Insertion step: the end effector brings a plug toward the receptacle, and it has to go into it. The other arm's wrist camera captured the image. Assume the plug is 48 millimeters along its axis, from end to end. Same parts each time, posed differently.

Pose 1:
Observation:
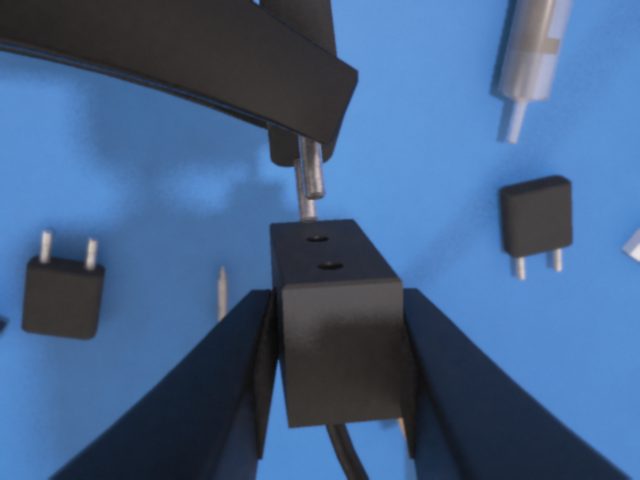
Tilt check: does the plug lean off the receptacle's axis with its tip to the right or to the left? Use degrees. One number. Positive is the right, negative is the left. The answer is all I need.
+4
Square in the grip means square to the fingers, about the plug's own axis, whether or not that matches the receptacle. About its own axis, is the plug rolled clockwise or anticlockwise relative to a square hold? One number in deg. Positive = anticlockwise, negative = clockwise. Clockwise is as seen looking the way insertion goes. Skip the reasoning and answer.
-16
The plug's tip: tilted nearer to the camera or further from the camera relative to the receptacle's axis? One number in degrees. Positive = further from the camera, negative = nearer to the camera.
-27
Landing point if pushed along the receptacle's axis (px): (312, 234)
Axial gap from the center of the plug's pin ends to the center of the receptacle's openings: 0.53 cm

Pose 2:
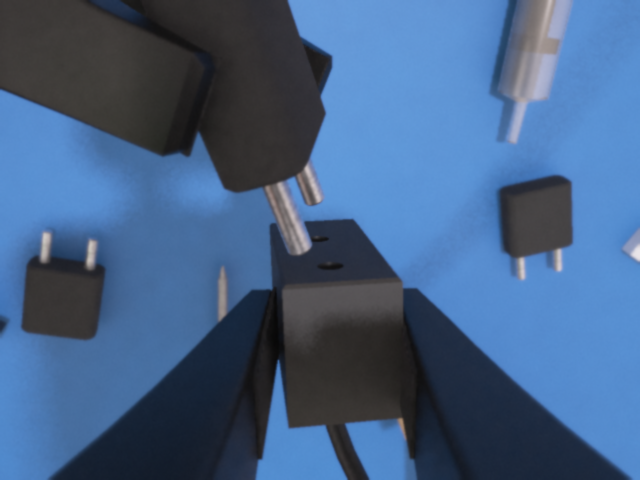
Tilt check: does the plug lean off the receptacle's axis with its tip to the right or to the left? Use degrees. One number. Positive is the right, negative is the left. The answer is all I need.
+17
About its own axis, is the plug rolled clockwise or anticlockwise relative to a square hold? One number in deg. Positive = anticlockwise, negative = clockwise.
+12
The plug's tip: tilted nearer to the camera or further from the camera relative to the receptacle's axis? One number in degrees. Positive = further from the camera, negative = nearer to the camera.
+12
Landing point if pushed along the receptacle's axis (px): (309, 258)
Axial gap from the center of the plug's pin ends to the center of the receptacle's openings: 0.66 cm

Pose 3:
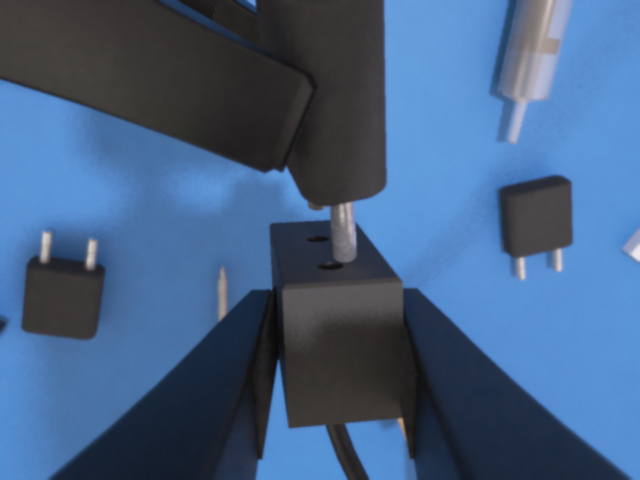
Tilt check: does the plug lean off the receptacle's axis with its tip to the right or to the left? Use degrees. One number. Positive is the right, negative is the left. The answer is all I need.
+3
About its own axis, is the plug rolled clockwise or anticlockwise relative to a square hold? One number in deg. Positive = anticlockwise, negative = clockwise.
+30
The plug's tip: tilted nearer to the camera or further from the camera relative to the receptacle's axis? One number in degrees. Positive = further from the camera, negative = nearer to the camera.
+20
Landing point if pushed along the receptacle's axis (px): (331, 248)
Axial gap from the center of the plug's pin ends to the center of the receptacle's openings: 0.37 cm

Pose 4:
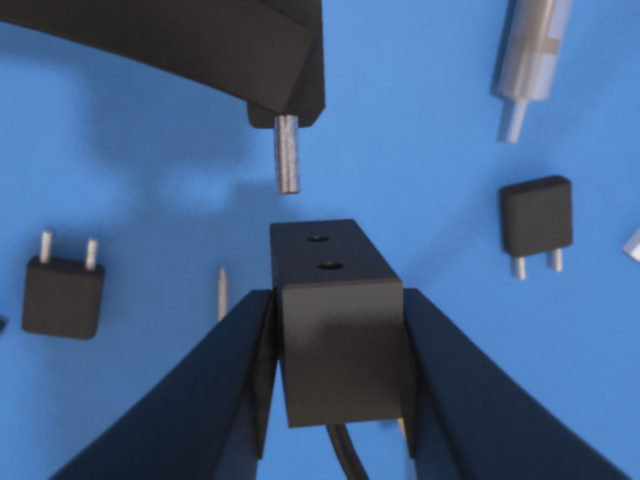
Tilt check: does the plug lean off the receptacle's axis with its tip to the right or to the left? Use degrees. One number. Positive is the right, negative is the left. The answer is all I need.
0
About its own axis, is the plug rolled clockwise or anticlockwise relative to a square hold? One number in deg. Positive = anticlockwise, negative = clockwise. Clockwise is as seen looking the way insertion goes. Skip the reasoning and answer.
-3
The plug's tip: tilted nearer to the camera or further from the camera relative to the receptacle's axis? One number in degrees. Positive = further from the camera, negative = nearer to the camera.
-11
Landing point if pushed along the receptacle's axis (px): (289, 239)
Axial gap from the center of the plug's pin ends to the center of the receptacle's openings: 0.95 cm

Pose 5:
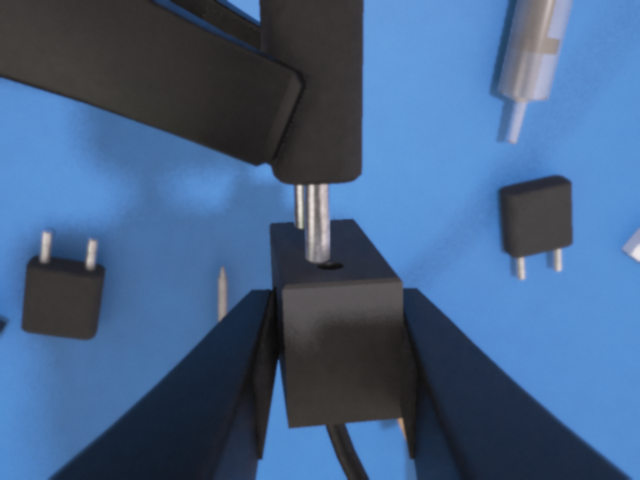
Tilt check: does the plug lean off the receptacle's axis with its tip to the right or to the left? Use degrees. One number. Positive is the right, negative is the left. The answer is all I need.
-1
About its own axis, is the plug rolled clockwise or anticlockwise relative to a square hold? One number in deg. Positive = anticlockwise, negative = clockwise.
+22
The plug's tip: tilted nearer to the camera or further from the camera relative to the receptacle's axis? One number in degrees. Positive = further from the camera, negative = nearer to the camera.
+4
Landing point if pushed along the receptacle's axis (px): (311, 254)
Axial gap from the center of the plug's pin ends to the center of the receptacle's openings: 0.23 cm

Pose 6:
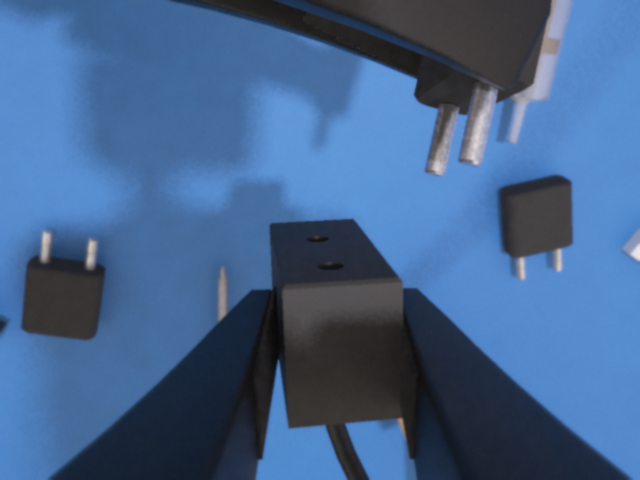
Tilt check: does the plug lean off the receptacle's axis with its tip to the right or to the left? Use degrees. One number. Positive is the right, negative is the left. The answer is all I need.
-12
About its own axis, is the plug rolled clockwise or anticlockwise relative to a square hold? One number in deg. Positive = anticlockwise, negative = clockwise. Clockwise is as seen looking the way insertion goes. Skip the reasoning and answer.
-2
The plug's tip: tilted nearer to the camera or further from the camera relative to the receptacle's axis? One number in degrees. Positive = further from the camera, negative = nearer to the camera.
-18
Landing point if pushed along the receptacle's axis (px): (447, 243)
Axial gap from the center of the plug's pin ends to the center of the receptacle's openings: 1.48 cm

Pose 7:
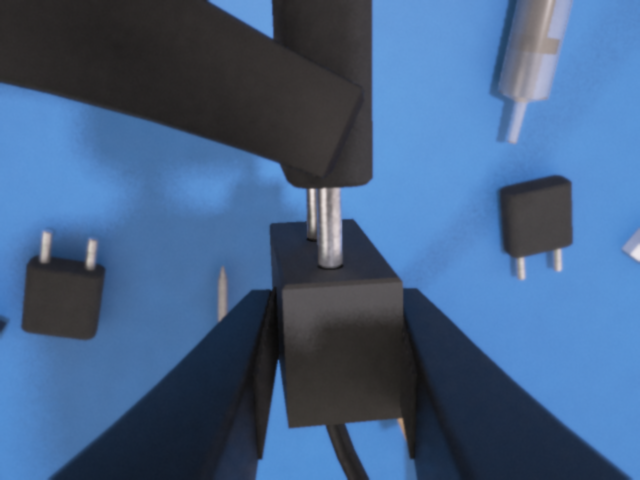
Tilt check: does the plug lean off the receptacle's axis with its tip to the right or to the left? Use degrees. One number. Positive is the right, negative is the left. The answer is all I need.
0
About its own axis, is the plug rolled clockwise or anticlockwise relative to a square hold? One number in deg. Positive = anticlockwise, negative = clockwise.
0
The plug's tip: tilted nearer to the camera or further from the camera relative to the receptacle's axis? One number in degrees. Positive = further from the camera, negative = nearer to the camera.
0
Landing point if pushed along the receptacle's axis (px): (323, 251)
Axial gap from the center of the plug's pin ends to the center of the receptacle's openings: 0.01 cm

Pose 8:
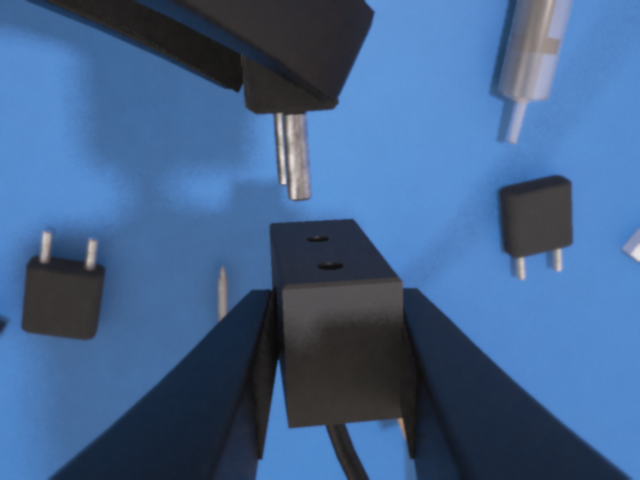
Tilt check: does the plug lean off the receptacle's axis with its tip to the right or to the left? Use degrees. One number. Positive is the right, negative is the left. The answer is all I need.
+2
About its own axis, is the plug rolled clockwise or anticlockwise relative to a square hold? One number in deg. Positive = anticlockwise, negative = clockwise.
-23
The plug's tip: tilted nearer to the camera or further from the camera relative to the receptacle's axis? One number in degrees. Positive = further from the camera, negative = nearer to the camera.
-2
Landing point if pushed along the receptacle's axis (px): (296, 252)
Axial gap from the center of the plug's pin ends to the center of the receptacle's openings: 1.21 cm
